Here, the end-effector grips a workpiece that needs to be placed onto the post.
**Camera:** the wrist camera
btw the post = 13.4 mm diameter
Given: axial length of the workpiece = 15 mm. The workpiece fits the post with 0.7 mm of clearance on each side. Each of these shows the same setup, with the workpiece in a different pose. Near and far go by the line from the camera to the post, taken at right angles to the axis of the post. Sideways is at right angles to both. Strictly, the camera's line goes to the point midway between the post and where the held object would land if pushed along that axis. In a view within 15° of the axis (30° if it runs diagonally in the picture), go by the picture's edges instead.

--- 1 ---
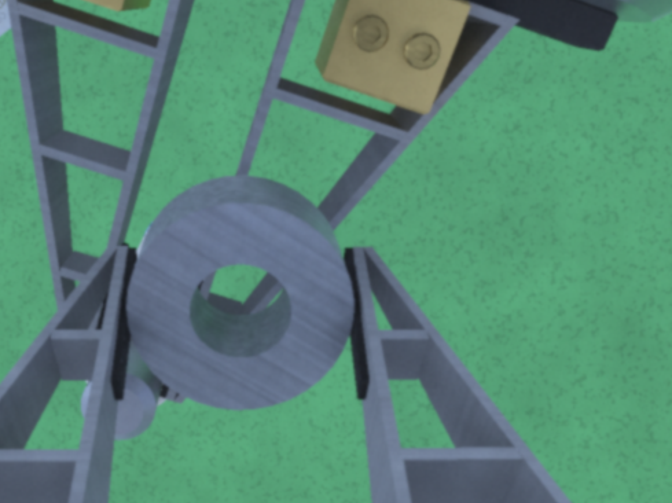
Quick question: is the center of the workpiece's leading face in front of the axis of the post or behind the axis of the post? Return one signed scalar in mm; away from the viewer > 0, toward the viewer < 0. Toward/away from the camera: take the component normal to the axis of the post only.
-31.0
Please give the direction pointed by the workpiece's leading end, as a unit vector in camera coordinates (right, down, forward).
[-0.02, -0.39, 0.92]

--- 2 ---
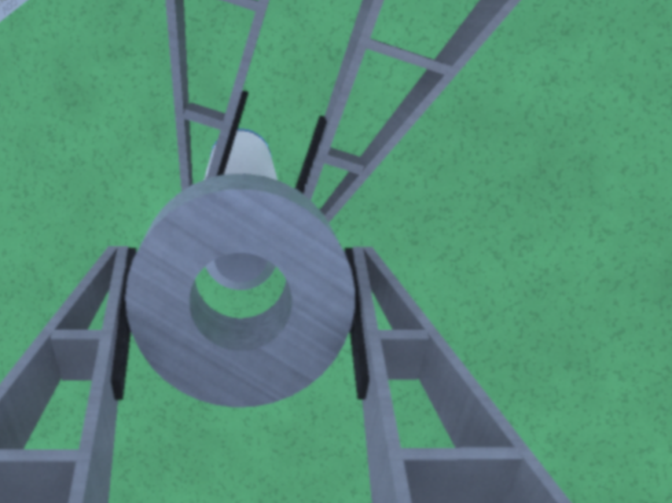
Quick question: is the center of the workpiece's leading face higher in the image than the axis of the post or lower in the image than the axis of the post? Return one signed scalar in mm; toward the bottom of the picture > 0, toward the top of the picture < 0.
0.0
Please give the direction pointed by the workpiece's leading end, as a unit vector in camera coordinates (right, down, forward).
[-0.02, -0.28, 0.96]

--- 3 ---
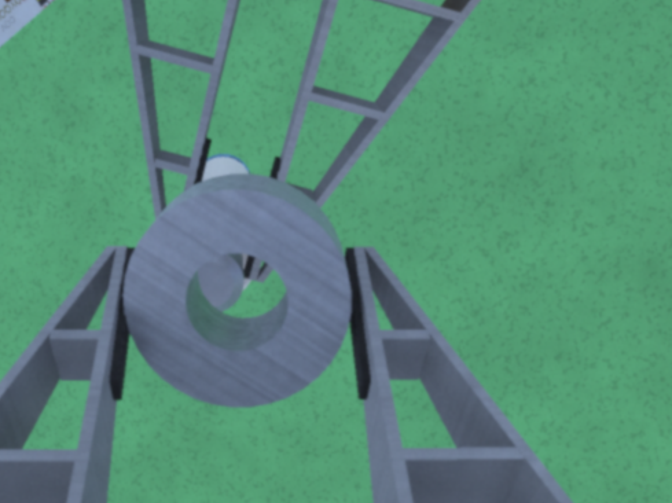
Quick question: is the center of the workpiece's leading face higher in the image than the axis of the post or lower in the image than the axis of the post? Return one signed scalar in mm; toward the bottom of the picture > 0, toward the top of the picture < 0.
-10.4
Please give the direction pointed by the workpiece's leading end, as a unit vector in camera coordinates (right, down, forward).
[0.05, -0.29, 0.96]

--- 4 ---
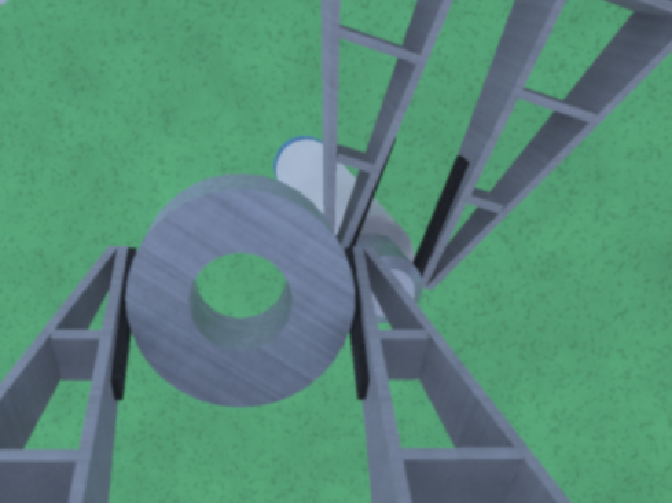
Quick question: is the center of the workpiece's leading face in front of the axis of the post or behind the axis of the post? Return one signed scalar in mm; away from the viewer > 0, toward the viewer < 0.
-19.7
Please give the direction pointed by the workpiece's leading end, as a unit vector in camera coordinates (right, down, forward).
[-0.02, -0.28, 0.96]

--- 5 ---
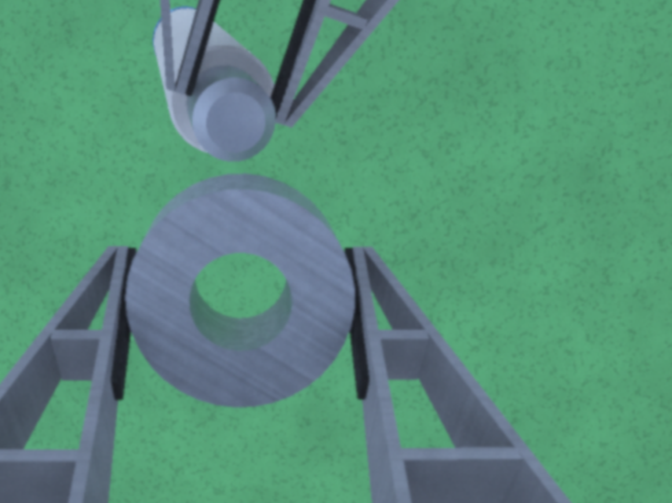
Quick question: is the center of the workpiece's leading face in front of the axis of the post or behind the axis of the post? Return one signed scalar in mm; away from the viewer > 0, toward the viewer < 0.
21.5
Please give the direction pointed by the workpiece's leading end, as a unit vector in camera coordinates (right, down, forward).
[-0.02, -0.28, 0.96]

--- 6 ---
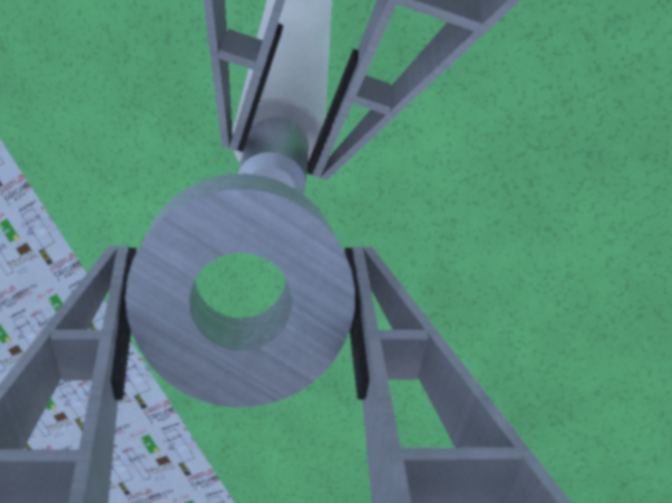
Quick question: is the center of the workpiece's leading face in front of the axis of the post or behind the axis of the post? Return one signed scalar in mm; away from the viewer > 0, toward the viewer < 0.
-0.6
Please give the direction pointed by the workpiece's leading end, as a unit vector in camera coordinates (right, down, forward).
[-0.02, -0.28, 0.96]
